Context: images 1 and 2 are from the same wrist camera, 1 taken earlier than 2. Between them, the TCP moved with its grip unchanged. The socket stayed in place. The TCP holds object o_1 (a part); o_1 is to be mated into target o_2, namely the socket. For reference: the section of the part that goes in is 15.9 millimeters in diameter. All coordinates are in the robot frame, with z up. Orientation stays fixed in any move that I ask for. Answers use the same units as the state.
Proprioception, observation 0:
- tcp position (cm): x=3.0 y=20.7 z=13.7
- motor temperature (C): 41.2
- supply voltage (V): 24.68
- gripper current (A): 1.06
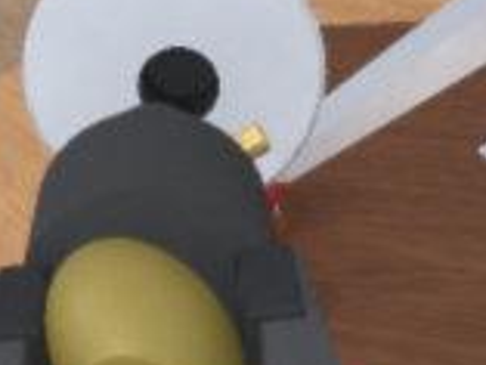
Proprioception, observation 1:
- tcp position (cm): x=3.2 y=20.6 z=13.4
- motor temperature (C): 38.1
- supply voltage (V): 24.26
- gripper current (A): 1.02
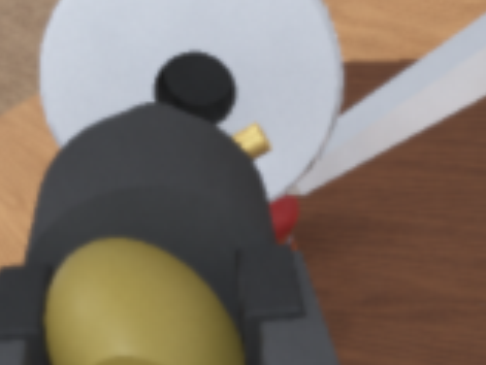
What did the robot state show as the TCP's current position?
x=3.2 y=20.6 z=13.4
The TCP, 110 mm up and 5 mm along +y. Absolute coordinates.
x=3.2 y=21.1 z=24.4
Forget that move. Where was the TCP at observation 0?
x=3.0 y=20.7 z=13.7
